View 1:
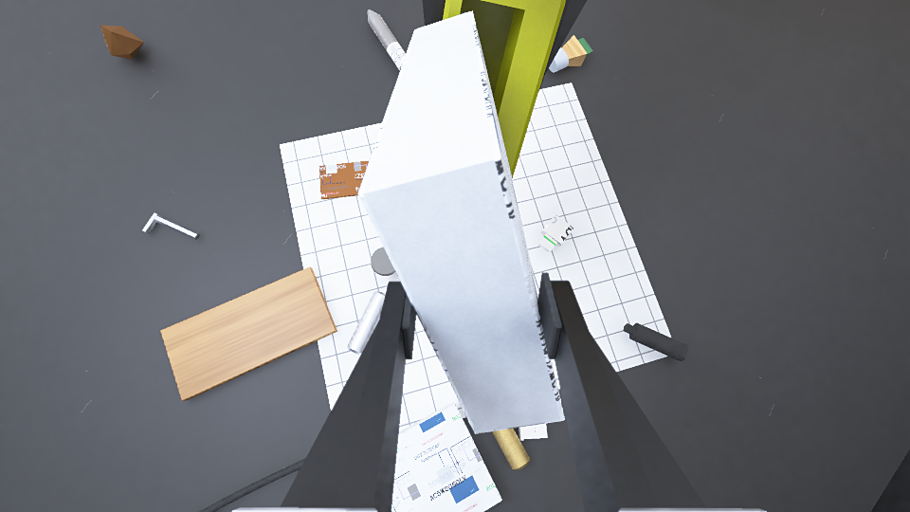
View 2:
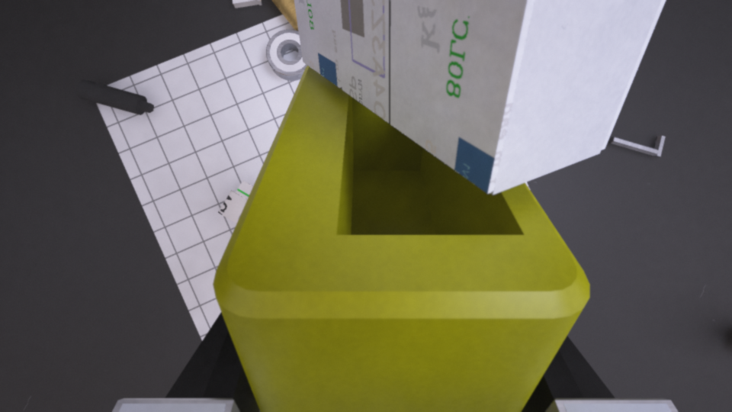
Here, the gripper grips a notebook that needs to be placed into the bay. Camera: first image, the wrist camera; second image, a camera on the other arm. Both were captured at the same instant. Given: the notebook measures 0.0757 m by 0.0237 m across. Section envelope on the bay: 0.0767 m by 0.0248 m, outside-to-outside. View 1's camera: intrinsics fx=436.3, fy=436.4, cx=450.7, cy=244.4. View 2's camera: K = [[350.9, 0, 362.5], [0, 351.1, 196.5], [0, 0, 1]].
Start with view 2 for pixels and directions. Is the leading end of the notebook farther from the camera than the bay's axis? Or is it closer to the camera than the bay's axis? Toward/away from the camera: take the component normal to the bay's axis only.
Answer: farther
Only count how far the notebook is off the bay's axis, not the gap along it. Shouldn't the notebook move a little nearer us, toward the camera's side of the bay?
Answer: Yes
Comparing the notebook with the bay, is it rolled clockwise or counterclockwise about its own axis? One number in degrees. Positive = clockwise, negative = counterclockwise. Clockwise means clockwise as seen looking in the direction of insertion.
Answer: -27
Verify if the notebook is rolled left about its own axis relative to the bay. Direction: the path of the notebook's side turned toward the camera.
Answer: no
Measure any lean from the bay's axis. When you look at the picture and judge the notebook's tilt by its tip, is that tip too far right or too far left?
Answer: The tip is too far right.
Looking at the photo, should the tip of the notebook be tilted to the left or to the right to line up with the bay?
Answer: To the left.
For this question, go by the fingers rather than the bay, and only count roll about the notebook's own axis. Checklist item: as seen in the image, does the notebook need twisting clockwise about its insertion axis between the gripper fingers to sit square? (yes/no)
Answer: Yes
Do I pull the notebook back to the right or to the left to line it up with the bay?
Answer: left
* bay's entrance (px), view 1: (473, 100)
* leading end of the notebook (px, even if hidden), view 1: (468, 111)
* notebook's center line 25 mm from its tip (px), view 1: (470, 134)
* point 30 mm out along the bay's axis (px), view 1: (472, 125)
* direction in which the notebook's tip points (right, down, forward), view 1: [0.01, -0.60, 0.80]
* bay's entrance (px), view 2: (403, 116)
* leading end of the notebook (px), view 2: (408, 94)
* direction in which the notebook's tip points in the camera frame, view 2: [0.04, 0.80, 0.59]
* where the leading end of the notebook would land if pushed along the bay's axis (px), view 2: (407, 108)
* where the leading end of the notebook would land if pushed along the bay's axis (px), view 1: (468, 109)
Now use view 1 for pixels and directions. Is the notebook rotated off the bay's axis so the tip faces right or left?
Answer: left
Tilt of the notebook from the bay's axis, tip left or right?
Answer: left
